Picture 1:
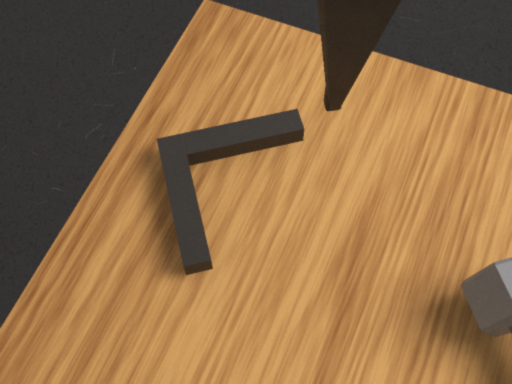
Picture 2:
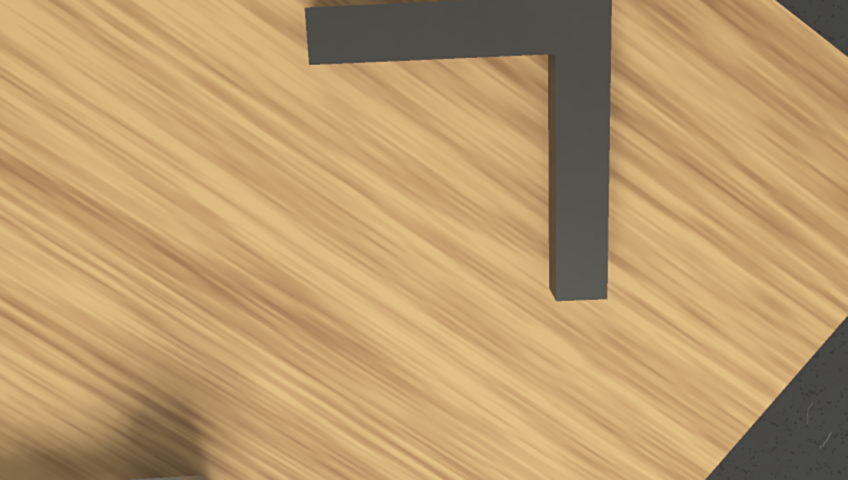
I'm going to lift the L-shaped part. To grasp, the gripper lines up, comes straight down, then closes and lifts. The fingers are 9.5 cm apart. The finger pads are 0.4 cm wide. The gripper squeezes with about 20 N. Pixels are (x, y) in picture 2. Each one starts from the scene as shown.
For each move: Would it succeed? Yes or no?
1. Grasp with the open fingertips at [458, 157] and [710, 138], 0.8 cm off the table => Yes
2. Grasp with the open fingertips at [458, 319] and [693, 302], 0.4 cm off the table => No
